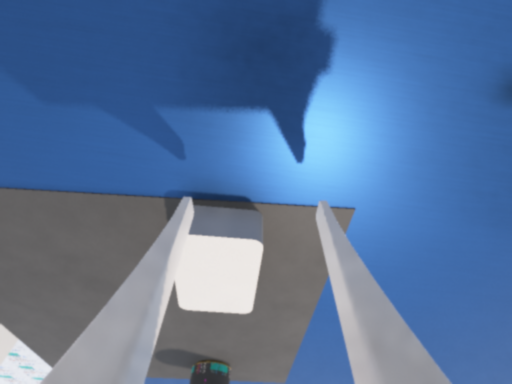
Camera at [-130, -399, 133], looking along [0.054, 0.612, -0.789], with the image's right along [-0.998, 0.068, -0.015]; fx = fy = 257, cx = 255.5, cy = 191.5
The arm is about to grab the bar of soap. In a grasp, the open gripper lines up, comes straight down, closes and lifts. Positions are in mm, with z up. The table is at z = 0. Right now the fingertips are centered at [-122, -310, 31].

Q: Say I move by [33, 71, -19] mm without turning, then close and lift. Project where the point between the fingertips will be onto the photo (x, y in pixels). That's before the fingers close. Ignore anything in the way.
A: [219, 262]

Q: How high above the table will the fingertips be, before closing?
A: 12 mm

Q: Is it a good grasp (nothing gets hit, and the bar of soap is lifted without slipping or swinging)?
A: Yes.

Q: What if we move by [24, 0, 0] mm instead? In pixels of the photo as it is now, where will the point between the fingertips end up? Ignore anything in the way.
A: [210, 208]

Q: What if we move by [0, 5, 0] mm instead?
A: [255, 213]

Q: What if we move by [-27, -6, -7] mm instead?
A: [305, 187]

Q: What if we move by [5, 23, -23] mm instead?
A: [250, 209]
